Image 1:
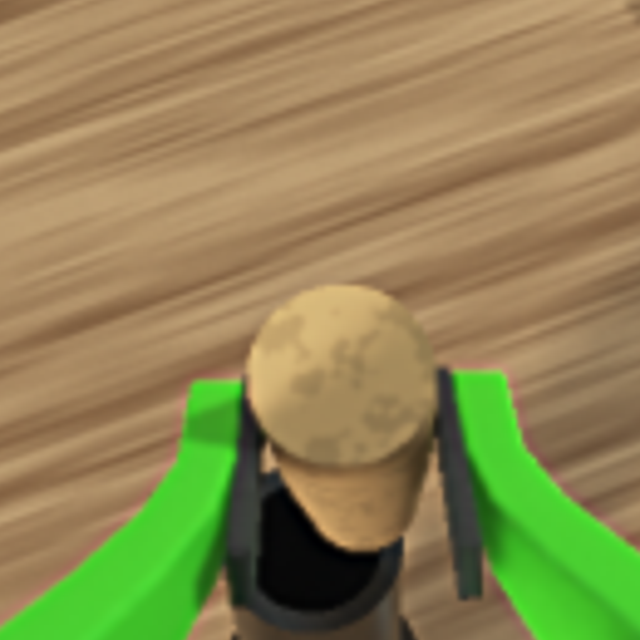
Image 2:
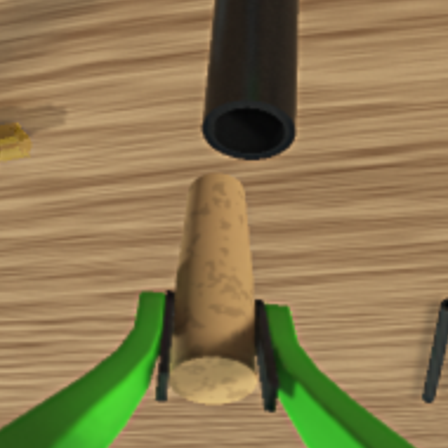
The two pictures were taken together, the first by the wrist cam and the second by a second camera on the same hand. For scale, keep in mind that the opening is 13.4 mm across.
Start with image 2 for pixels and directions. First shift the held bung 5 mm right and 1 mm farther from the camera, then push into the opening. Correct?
No. Swing the held bung's tail end 2.6 deg left and 7.4 deg farther from the camera, pivoting on its tip. Then make that move, and guide it straight in.
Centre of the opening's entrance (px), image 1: (311, 545)
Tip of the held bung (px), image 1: (363, 495)
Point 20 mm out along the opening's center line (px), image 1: (304, 470)
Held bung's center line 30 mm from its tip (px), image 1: (347, 406)
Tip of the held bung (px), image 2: (216, 192)
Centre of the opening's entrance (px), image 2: (248, 131)
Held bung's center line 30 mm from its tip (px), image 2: (213, 334)
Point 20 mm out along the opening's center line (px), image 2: (243, 221)
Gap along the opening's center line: 15 mm
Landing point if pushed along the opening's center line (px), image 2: (222, 125)
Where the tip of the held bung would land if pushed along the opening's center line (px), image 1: (365, 550)
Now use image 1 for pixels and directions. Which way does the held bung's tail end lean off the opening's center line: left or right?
Left
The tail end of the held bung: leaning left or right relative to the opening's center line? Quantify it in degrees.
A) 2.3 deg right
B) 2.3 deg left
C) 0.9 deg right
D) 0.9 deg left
B
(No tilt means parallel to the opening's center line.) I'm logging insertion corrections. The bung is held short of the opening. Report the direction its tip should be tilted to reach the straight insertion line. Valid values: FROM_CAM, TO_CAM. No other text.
TO_CAM
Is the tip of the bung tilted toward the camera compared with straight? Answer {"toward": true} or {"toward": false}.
{"toward": false}
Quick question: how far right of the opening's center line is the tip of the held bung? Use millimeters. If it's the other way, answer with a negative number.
5
